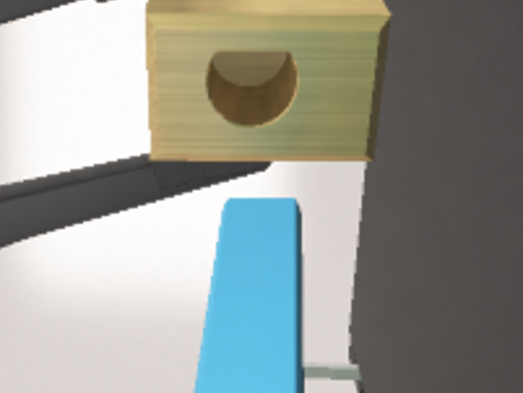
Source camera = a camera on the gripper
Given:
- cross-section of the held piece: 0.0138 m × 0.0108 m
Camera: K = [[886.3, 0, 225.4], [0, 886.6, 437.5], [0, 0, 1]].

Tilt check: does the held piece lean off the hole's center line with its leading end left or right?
right
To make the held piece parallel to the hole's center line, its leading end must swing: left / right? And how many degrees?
left, 4 degrees
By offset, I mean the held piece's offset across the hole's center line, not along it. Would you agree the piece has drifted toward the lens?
No
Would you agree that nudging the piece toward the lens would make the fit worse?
No
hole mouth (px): (252, 81)
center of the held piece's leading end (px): (261, 220)
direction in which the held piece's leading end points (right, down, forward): [0.06, -0.63, 0.77]
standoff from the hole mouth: 21.0 mm
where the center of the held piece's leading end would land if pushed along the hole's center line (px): (256, 171)
